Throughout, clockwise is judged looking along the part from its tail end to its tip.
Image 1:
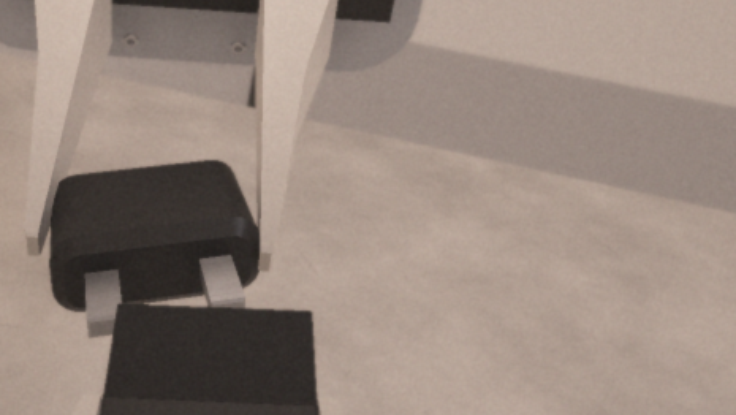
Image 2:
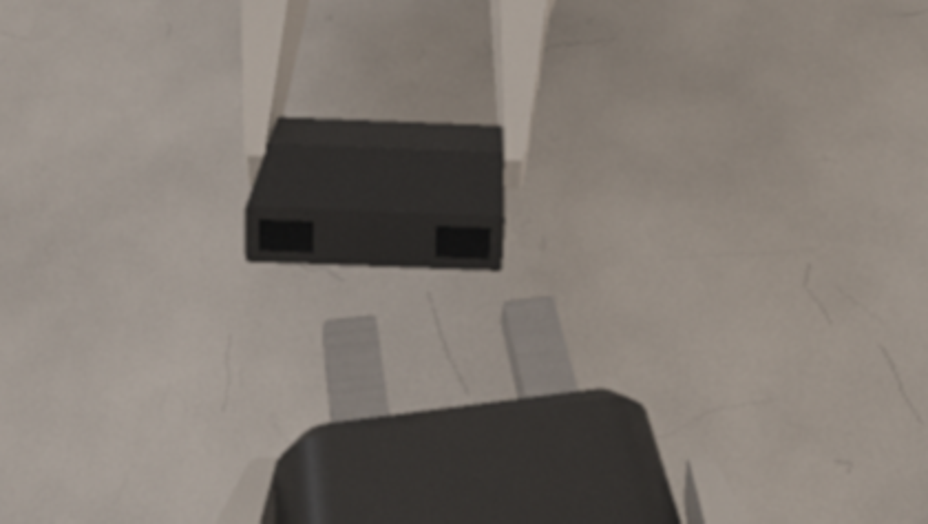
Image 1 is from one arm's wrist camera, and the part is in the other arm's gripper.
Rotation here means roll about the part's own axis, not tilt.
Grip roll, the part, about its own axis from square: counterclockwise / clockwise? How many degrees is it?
Clockwise, 6°

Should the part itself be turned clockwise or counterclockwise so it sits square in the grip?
Counterclockwise
